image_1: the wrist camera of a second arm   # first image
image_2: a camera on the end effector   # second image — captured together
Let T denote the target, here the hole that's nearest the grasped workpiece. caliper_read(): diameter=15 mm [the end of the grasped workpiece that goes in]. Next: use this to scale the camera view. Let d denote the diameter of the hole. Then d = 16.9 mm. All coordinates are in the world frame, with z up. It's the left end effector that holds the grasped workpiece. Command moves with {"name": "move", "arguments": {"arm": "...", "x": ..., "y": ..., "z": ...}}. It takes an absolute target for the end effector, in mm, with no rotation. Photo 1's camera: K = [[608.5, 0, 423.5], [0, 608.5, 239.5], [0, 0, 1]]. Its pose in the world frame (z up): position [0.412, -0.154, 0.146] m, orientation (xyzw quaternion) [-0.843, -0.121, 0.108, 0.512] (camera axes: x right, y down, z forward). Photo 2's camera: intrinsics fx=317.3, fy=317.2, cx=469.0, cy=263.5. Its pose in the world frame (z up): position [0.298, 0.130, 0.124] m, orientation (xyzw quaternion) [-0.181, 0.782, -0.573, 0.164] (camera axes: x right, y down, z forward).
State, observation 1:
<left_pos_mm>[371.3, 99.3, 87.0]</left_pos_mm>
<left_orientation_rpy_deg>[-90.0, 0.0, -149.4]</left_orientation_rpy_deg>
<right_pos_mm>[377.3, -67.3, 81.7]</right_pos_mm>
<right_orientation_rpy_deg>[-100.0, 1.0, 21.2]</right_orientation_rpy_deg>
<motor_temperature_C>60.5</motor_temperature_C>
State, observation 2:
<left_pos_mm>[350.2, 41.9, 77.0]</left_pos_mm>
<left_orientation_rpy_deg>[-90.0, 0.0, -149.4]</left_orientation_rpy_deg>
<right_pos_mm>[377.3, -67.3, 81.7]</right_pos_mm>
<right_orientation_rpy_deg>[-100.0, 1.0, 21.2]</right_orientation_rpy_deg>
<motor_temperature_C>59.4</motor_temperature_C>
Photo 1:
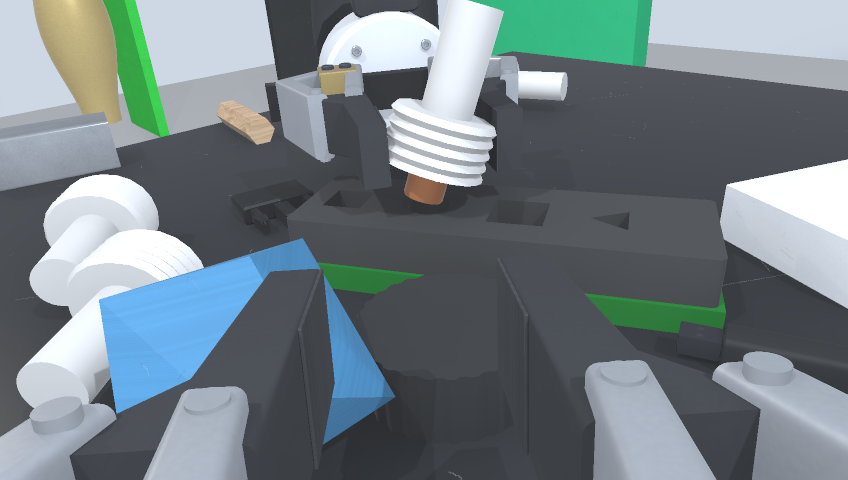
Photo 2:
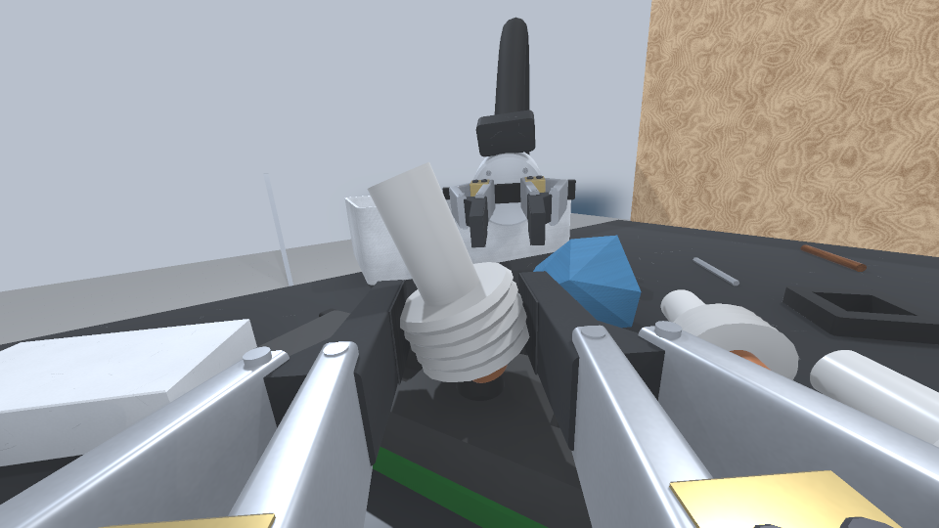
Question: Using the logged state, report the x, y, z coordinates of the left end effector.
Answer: [350.2, 41.9, 77.0]
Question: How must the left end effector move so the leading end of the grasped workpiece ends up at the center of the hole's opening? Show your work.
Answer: Now at [350.2, 41.9, 77.0]
Move by [1.5, 3.5, -4.7]
x: 350.2 + 1.5 = 351.7
y: 41.9 + 3.5 = 45.4
z: 77.0 - 4.7 = 72.3
Answer: {"name": "move", "arguments": {"arm": "left", "x": 351.7, "y": 45.4, "z": 72.3}}
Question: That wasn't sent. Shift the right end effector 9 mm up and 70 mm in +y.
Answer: {"name": "move", "arguments": {"arm": "right", "x": 377.3, "y": 2.7, "z": 90.7}}
